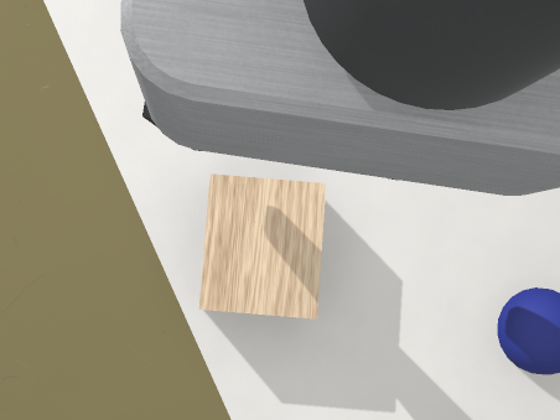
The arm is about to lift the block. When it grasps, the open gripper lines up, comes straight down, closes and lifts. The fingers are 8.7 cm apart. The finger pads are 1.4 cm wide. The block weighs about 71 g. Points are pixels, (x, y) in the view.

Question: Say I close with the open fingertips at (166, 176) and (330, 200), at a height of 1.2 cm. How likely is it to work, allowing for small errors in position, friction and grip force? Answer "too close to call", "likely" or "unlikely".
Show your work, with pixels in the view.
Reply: Way in: clear.
The fingers overlap it by 1.8 cm from their tips.
Width at the pads: 5.9 cm
Once gripped, the pads press on it about 5° from head-on.
Weight: about 71 g
Center of mass: (260, 246), 3.1 cm horizontally from the middle of where it's gripped
The pads can hold that.
Answer: likely
